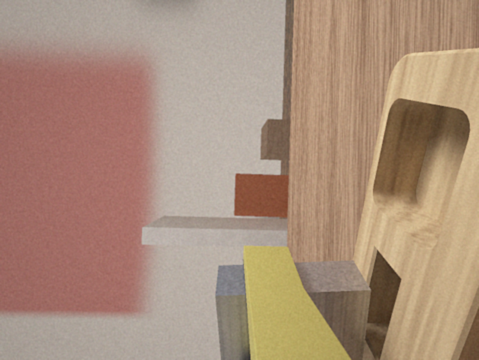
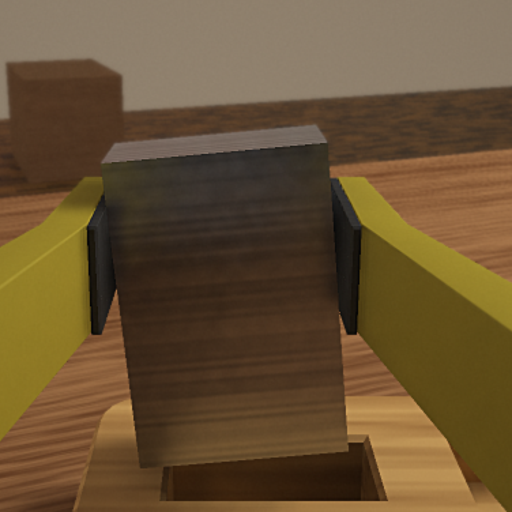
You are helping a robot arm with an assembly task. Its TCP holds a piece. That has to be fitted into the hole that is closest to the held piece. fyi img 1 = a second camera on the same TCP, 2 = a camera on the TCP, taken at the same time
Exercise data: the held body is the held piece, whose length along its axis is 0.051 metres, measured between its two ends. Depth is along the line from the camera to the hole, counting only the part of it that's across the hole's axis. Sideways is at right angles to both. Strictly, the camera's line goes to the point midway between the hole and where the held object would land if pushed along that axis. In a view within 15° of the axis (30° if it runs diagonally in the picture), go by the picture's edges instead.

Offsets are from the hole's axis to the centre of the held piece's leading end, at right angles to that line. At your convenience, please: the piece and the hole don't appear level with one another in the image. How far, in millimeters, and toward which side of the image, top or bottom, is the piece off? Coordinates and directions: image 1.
Toward the bottom, 3 mm

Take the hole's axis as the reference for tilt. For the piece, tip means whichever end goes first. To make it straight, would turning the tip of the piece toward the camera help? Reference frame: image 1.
No

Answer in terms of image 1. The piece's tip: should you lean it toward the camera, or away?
away

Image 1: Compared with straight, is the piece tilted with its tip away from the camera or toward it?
It's tilted with its tip toward the camera.

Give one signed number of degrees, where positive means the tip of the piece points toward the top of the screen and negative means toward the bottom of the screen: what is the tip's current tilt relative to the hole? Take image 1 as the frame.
3

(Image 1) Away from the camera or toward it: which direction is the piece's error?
Away from the camera.

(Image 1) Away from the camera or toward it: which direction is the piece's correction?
Toward the camera.
